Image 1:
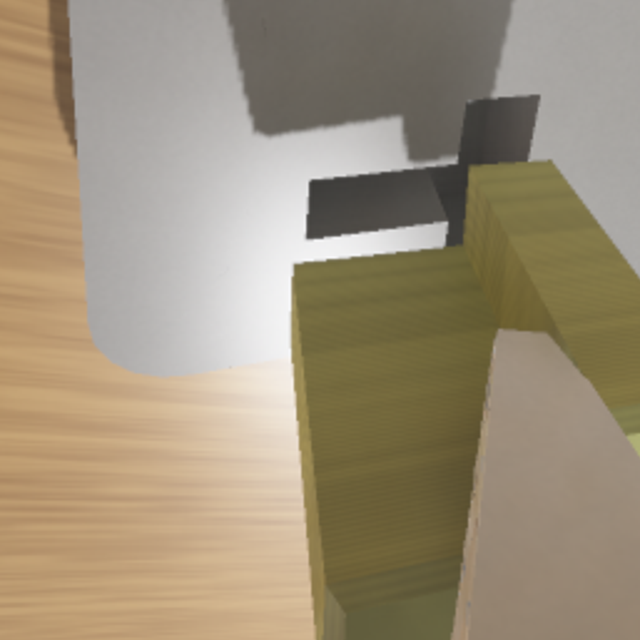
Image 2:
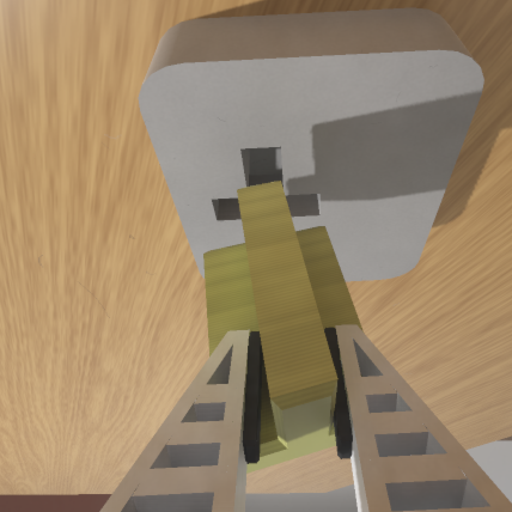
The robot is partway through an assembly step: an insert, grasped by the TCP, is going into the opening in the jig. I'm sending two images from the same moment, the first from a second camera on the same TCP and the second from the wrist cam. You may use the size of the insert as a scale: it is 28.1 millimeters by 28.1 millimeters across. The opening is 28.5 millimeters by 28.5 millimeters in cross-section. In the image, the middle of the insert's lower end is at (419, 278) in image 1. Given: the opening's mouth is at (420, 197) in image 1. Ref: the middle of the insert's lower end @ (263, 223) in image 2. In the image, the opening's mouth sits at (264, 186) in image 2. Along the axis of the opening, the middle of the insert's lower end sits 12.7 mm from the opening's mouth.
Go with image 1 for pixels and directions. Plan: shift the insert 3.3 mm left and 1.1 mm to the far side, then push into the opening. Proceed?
No. That move goes the wrong way. Swing the insert's tail end 11° to the far side, pivoting on its leading end. Shift the insert 3.3 mm right and 1.1 mm to the far side. Then guide it straight in.
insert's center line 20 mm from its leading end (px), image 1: (466, 418)
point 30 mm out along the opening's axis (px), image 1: (500, 412)
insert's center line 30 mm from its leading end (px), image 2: (296, 379)
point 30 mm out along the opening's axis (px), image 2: (264, 313)
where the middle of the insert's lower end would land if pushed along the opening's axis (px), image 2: (263, 177)
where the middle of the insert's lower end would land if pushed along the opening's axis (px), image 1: (393, 201)
